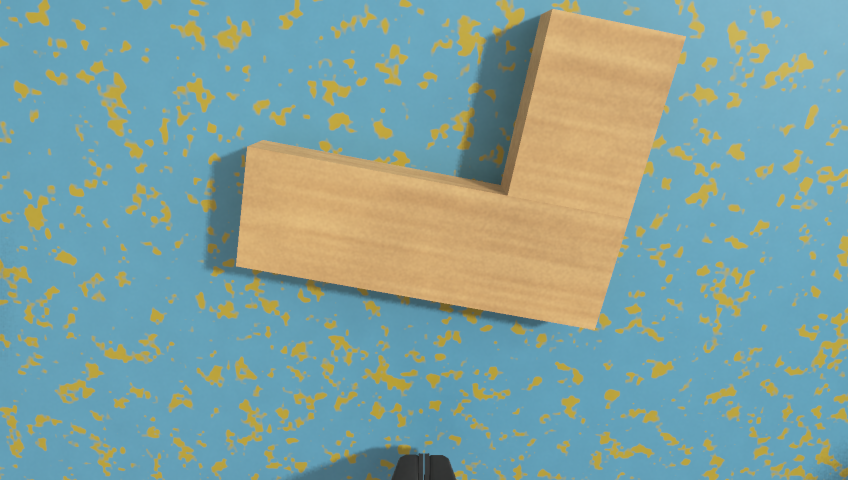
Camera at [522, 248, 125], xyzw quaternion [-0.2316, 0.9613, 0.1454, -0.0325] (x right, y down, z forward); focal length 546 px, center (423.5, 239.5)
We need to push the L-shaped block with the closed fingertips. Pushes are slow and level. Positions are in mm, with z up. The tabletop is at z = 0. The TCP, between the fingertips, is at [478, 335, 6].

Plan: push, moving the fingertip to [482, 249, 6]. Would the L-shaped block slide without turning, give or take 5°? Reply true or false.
false
